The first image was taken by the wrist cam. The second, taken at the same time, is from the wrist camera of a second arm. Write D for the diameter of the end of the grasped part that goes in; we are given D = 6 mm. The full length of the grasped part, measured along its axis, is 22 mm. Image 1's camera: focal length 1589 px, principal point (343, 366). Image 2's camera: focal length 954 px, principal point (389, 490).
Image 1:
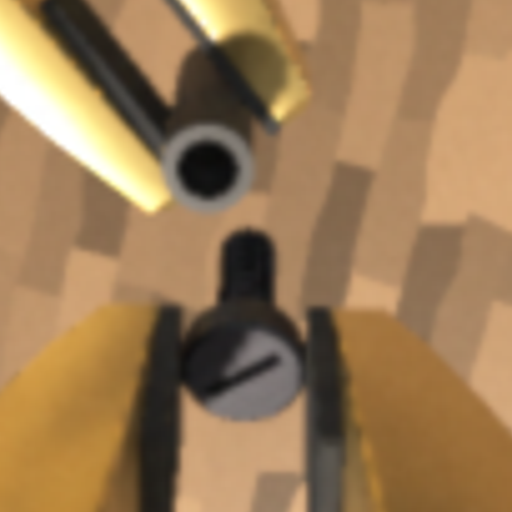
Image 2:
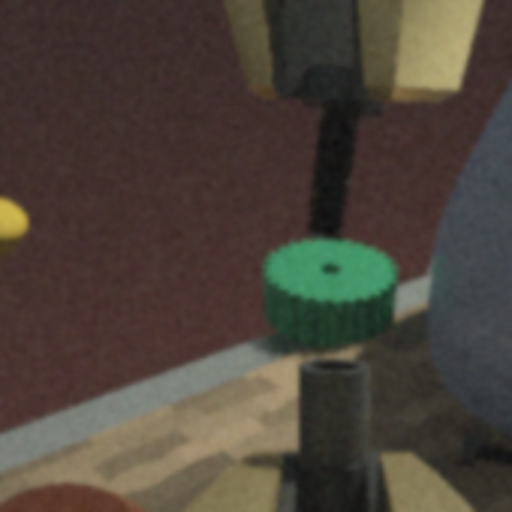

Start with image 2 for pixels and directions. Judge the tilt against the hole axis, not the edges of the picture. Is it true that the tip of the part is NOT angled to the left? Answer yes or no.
no

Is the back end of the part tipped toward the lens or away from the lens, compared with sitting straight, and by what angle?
Away from the lens, 7°

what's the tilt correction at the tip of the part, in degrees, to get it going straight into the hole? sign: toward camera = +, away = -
-7°

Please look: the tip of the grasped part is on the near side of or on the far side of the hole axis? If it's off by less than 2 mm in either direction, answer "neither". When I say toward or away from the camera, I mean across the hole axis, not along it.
far side

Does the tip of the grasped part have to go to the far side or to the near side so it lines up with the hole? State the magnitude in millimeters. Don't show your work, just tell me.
5.1 mm to the near side

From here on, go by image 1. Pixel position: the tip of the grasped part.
(248, 250)

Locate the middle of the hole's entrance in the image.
(207, 169)

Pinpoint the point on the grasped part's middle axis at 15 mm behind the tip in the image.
(245, 333)

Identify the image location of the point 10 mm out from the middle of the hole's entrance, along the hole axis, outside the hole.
(204, 200)

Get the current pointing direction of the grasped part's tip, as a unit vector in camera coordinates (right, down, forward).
[-0.03, -0.58, 0.81]

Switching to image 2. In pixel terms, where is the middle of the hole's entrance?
(334, 365)

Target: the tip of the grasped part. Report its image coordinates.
(323, 238)

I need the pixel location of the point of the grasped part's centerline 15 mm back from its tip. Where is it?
(338, 127)

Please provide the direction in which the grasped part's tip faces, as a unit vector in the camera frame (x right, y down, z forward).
[-0.15, 0.97, 0.20]

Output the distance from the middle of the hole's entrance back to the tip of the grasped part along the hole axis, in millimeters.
17.0

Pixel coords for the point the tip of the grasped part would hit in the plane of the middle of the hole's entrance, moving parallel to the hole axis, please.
(321, 357)

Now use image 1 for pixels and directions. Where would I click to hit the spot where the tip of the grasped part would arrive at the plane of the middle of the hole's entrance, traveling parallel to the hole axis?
(249, 195)

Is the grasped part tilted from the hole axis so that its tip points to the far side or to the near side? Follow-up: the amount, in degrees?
10° to the near side

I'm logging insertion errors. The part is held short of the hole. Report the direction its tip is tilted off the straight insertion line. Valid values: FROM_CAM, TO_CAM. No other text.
TO_CAM

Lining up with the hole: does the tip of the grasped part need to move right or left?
left
